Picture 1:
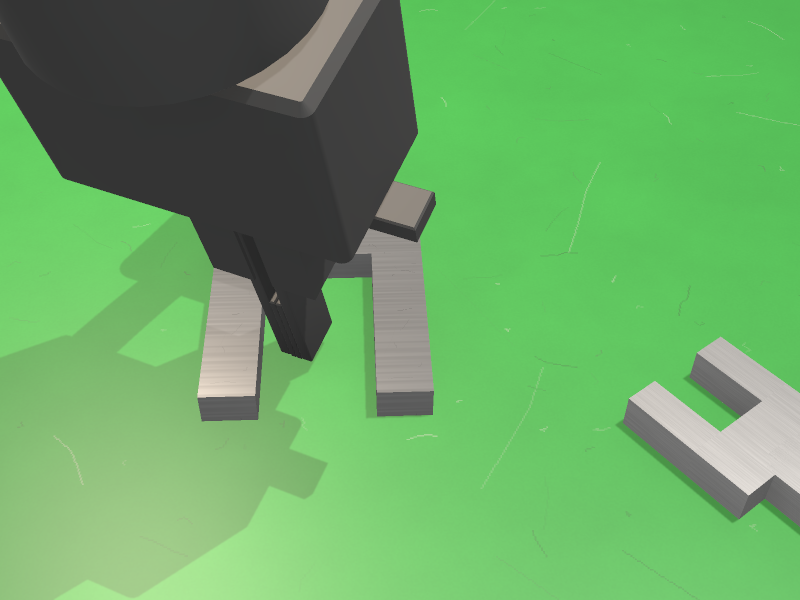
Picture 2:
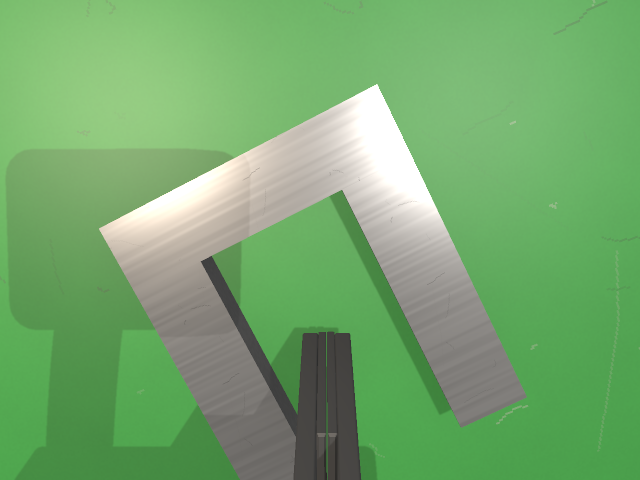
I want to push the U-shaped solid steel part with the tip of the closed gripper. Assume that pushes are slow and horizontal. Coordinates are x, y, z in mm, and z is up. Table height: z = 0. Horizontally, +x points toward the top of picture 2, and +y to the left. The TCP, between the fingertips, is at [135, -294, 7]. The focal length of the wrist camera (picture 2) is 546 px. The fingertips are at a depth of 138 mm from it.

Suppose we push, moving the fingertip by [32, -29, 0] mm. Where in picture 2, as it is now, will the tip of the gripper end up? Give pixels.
[444, 233]

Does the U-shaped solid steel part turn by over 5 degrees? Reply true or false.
true

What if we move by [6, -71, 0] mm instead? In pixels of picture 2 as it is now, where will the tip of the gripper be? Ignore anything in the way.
[610, 336]

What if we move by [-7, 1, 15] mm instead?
[323, 411]
